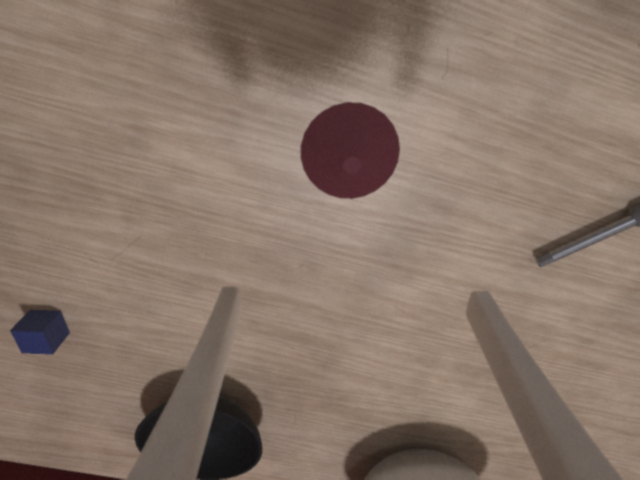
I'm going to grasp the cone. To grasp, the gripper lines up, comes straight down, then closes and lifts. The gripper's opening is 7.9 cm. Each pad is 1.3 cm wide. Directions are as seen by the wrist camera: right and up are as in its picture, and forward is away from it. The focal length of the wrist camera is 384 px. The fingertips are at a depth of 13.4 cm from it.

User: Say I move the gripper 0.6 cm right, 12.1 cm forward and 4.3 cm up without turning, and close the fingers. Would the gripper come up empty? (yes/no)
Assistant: yes
